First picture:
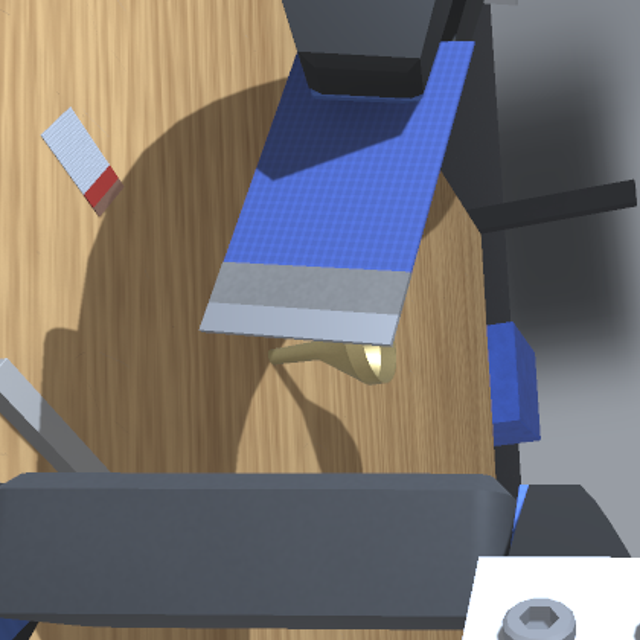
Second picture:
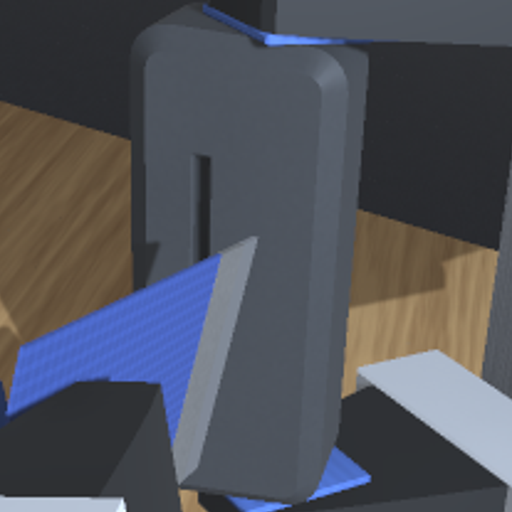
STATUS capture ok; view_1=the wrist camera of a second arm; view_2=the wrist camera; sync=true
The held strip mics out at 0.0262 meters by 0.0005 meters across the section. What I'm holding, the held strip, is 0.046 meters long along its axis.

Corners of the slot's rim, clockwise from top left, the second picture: (193, 155), (209, 158), (204, 376), (190, 374)
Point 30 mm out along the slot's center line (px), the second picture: (109, 386)
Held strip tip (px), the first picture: (292, 338)
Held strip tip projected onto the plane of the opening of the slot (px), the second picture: (266, 288)
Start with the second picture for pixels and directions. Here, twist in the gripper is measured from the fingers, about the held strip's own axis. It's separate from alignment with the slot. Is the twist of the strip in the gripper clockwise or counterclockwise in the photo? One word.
clockwise
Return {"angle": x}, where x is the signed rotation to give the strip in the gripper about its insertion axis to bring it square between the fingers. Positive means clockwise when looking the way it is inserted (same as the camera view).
{"angle": -18}
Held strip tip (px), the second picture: (224, 355)
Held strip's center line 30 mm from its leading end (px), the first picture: (355, 138)
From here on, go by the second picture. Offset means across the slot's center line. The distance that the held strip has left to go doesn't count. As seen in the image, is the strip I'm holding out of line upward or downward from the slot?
downward
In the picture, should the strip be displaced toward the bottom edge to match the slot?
No
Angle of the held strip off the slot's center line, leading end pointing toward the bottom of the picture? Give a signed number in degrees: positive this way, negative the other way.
11
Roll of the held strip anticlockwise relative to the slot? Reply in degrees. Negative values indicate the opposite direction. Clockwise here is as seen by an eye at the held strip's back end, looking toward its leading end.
-10
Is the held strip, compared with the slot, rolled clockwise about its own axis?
Yes
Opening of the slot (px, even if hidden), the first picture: (313, 499)
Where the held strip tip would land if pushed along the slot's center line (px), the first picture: (282, 484)
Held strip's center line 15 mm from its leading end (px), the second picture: (166, 395)
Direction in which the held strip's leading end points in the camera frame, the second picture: [0.11, -0.30, 0.95]
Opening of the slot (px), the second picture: (199, 271)
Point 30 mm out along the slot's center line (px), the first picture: (327, 282)
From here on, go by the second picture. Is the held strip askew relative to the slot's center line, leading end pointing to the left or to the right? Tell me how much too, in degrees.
Right, 4°
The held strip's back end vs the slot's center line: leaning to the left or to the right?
Left
